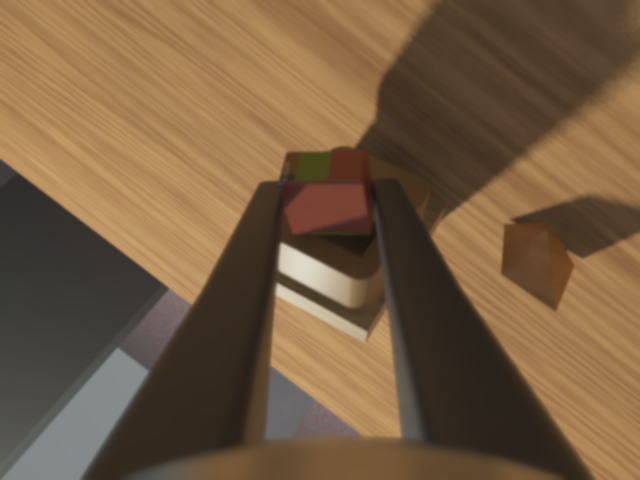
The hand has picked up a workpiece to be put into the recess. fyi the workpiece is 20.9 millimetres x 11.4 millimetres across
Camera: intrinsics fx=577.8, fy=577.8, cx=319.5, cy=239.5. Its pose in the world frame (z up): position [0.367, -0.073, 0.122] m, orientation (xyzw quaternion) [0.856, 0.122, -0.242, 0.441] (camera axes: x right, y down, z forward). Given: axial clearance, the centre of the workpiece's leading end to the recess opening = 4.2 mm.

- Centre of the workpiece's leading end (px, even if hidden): (334, 219)
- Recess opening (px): (337, 224)
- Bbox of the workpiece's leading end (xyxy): [296, 205, 372, 234]
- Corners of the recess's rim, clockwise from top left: (316, 193), (383, 225), (361, 257), (292, 223)
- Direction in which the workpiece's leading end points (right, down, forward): [0.16, 0.62, 0.77]
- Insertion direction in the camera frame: [0.01, 0.58, 0.81]
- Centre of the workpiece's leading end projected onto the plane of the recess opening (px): (334, 228)
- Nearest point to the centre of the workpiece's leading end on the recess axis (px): (338, 214)

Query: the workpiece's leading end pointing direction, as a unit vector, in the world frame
[0.16, -0.99, -0.03]

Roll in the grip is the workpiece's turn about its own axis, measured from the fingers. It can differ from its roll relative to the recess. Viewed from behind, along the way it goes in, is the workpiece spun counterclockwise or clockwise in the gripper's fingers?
clockwise

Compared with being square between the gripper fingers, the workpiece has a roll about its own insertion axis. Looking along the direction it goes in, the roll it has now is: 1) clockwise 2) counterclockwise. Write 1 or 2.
1

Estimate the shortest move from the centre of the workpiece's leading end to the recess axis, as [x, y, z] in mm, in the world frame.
[0.1, 0.0, -1.9]

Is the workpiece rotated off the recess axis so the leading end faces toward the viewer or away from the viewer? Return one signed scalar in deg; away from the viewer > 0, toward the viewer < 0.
-3

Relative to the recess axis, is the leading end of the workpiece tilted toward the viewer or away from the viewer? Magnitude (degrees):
Toward, 3 degrees

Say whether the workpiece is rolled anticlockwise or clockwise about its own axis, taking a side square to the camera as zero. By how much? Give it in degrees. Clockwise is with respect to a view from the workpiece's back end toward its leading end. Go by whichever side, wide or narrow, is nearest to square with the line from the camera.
Clockwise, 17 degrees

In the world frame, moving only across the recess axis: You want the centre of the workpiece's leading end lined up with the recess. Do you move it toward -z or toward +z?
-z

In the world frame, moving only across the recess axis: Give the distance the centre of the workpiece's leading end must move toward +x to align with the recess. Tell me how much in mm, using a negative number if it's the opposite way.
0.1

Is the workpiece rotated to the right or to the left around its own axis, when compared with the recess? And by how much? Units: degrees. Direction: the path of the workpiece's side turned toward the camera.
Right, 23 degrees

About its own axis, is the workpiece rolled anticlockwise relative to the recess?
Yes

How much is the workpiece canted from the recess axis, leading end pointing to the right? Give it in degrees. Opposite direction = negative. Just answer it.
9

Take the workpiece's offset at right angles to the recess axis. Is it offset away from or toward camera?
Toward
